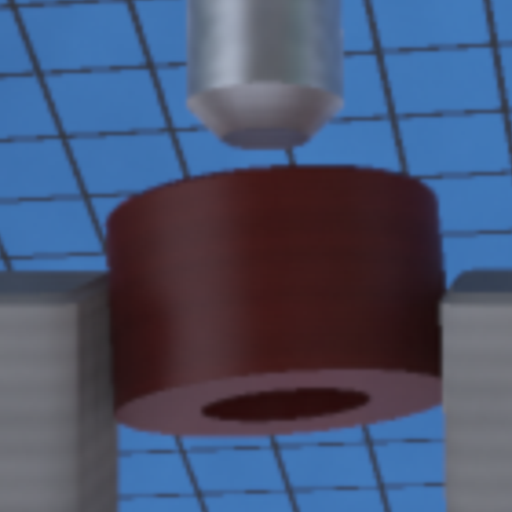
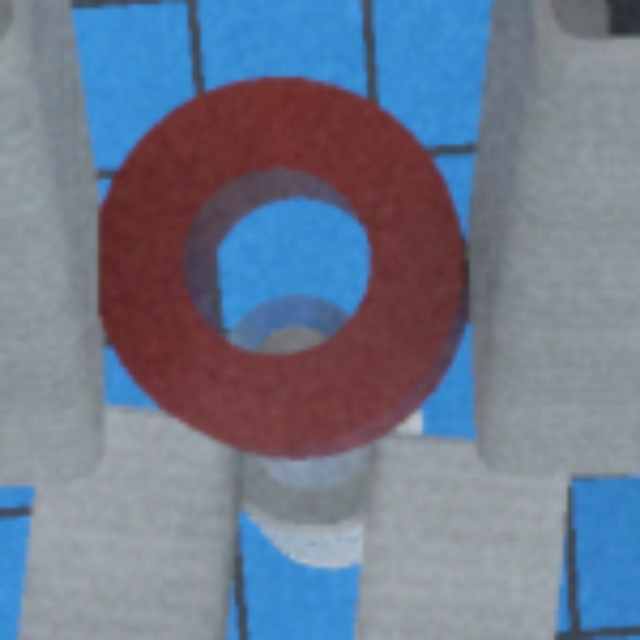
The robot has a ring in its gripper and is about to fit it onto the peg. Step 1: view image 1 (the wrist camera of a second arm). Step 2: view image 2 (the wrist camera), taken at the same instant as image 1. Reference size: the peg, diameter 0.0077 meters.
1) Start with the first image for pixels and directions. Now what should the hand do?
Tilt the ring's back end 4° left, pivoting on its leading end. Move the ring 4 mm closer to the camera. Then slide it straight on.
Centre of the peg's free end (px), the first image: (265, 139)
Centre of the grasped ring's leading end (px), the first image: (271, 207)
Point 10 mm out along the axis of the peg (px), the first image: (266, 348)
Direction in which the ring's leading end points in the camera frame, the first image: [-0.07, -0.89, 0.44]
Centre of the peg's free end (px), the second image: (296, 371)
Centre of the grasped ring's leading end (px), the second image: (296, 285)
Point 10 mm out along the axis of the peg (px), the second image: (290, 351)
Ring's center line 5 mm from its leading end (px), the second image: (286, 273)
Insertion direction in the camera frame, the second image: [0.02, 0.06, 1.00]
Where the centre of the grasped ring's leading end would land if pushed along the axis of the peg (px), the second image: (298, 291)
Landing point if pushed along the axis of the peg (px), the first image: (271, 159)
